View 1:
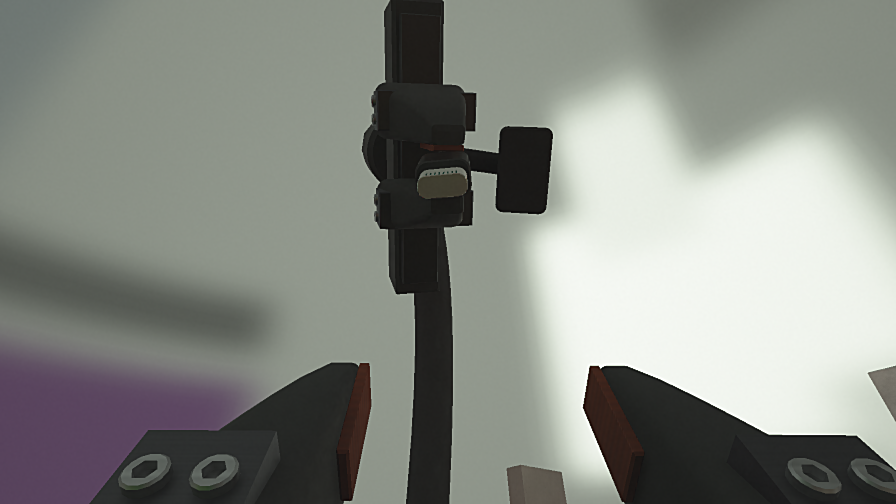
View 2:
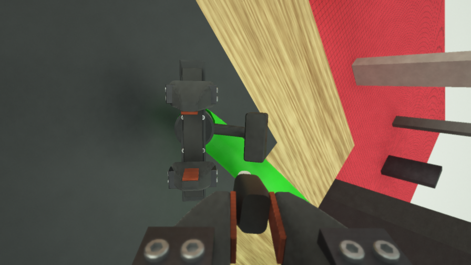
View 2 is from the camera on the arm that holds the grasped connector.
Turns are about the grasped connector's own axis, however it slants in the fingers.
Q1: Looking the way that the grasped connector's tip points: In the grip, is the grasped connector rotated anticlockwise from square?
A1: no

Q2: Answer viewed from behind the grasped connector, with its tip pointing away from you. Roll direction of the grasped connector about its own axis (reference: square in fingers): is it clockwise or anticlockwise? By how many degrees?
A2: 6° clockwise
